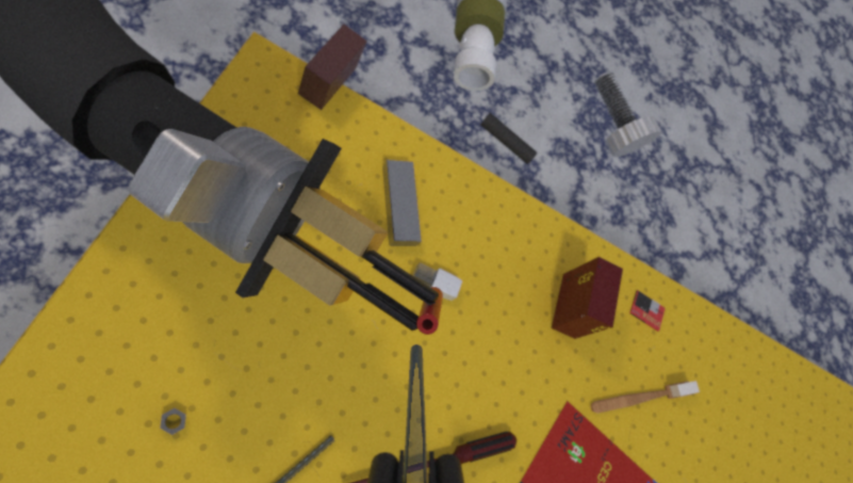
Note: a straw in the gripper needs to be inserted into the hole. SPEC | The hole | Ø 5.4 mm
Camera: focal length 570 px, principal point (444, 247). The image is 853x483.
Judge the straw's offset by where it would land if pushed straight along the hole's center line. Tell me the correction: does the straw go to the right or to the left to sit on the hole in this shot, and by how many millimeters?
To the right, 2.0 millimeters

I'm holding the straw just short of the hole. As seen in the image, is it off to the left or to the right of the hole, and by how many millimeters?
To the left, 2.0 mm

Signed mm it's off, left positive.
2.0 mm

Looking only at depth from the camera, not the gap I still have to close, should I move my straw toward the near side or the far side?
Toward the far side.

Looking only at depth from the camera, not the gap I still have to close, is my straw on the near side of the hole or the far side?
It's on the near side.

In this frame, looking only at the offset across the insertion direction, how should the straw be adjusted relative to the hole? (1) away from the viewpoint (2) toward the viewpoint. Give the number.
1

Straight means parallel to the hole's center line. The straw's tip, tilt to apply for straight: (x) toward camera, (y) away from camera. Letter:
x

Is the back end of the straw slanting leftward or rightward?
It slants rightward.

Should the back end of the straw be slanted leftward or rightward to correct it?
It should be slanted leftward.
